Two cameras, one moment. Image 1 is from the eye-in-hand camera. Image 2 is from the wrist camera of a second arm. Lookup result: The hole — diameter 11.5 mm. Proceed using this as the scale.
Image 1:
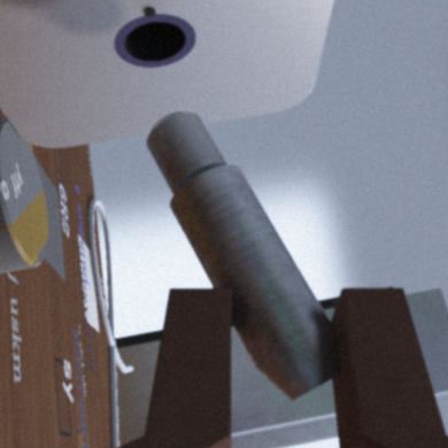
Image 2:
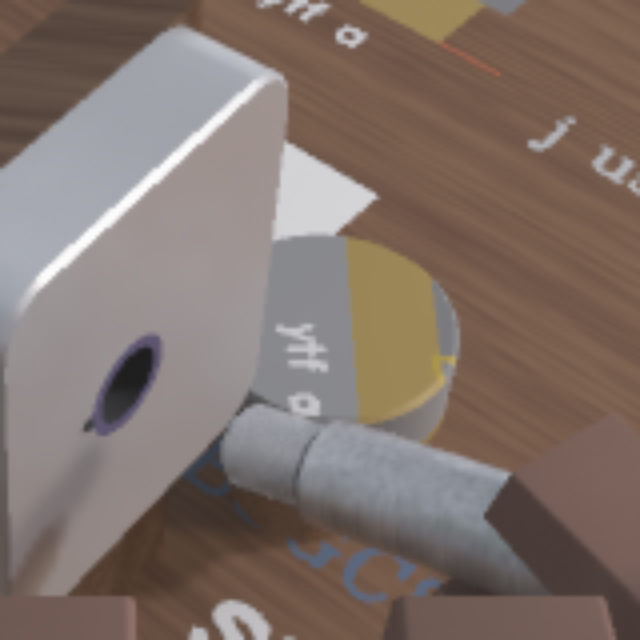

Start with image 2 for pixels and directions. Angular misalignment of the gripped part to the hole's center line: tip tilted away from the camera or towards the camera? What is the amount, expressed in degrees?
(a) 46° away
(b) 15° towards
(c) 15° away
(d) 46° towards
c
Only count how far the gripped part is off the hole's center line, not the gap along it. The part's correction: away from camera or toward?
Toward the camera.
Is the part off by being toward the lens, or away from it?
Away from the lens, 0.8 mm.
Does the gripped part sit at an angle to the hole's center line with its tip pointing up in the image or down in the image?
down
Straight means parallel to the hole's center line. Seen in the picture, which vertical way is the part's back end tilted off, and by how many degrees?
Up, 10°
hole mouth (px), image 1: (155, 42)
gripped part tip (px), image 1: (169, 125)
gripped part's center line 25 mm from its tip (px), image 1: (235, 242)
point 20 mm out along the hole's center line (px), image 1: (172, 137)
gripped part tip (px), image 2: (239, 441)
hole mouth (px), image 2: (127, 385)
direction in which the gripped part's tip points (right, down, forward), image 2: [-0.75, -0.27, 0.61]
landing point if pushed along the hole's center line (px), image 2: (134, 379)
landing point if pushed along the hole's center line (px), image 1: (156, 47)
